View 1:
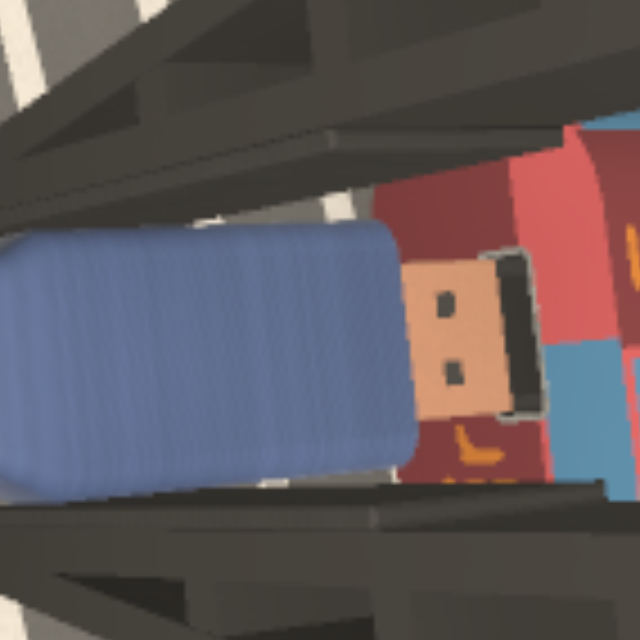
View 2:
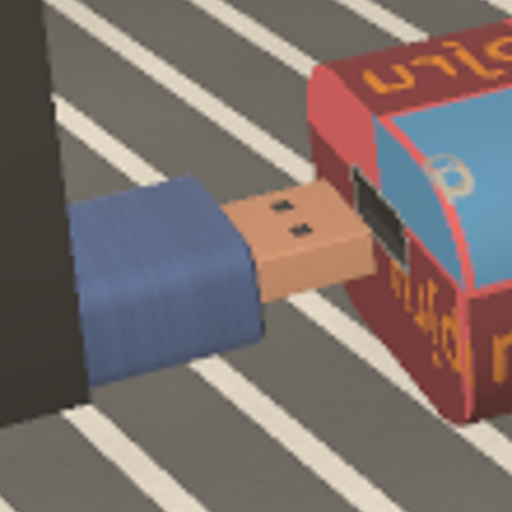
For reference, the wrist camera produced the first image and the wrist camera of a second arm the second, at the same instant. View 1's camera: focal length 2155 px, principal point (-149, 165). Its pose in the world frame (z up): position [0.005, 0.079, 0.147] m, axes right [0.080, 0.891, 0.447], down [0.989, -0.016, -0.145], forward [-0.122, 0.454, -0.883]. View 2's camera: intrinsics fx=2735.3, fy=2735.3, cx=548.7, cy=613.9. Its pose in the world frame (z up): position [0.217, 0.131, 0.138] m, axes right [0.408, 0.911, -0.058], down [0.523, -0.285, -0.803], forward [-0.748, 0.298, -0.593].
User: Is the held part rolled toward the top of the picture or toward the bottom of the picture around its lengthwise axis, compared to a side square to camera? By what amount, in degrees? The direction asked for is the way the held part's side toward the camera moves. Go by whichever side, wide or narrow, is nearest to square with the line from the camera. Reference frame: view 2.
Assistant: Down, 29°
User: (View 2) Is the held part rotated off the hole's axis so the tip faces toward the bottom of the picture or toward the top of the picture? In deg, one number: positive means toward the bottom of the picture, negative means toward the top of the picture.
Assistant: 0
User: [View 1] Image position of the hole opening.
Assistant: (512, 335)
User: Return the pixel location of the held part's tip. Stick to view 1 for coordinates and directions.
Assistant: (485, 336)
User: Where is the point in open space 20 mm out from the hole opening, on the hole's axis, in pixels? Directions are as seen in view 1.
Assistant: (311, 348)
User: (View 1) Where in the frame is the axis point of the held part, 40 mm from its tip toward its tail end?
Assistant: (53, 366)
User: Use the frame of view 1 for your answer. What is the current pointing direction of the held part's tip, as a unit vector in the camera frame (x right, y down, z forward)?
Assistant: [0.89, -0.02, 0.45]
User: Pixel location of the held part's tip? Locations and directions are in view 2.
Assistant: (352, 224)
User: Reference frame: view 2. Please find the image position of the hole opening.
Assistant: (380, 217)
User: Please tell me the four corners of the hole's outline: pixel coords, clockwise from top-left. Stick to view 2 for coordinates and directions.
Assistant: (353, 165), (402, 221), (407, 271), (358, 214)
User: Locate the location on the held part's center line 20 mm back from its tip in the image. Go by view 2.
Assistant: (146, 278)
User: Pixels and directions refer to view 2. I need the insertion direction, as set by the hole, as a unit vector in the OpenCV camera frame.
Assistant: [0.91, -0.29, 0.30]
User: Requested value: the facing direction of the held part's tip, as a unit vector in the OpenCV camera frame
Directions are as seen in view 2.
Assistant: [0.91, -0.29, 0.30]
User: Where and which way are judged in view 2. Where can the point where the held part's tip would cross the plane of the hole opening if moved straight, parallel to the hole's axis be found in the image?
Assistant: (380, 217)
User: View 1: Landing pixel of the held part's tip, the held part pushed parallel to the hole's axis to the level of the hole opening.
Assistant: (512, 335)
